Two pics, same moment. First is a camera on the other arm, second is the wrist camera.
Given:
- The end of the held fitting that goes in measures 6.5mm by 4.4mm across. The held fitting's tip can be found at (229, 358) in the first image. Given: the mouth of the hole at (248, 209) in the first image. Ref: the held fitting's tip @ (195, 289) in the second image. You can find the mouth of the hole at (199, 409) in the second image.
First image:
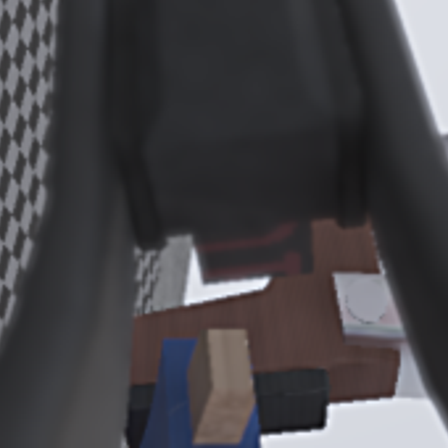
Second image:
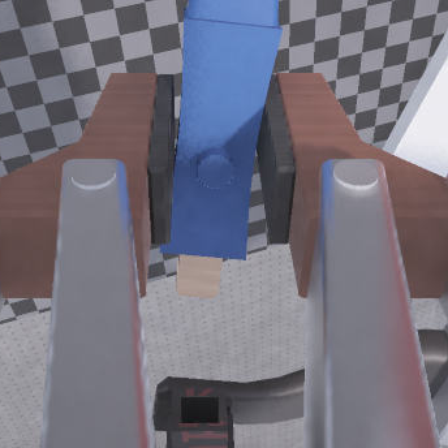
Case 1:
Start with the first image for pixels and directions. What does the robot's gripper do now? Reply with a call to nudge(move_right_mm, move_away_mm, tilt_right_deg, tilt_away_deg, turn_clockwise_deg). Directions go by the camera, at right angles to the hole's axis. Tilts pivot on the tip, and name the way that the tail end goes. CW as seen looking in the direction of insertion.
nudge(3.6, -0.2, 17, 7, 0)
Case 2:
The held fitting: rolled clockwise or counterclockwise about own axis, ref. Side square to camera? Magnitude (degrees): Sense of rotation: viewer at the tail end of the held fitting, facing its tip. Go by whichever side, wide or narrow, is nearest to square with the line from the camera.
27° clockwise
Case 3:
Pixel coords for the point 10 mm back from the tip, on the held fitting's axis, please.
(210, 412)
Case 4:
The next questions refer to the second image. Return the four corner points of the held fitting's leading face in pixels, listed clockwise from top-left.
(179, 281), (212, 284), (213, 298), (178, 295)
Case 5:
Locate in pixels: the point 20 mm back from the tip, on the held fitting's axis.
(210, 174)
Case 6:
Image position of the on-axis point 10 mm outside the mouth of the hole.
(198, 378)
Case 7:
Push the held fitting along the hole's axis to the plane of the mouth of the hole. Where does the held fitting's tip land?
(198, 390)
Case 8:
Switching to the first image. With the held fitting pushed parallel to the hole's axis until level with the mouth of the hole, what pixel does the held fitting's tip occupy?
(201, 214)
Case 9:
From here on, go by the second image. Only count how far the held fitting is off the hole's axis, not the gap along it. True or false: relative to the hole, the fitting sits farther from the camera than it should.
True
